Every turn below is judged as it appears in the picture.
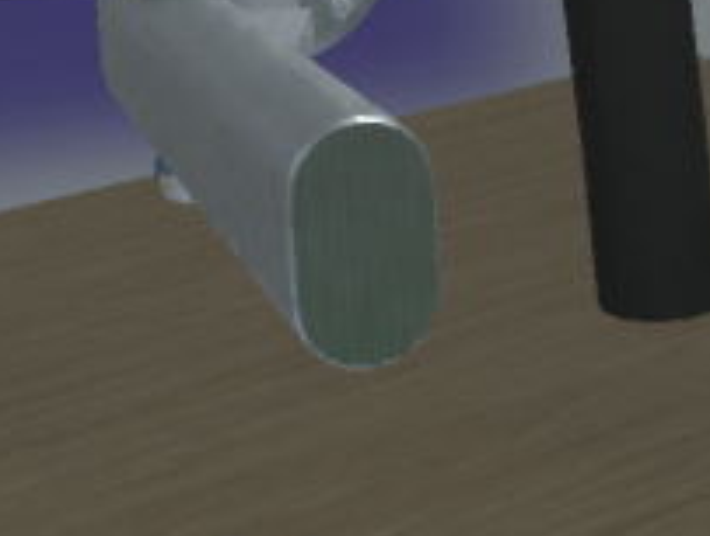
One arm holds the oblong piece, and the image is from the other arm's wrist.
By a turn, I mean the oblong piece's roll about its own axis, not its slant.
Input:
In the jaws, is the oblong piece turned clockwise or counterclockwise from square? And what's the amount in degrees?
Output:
2° clockwise
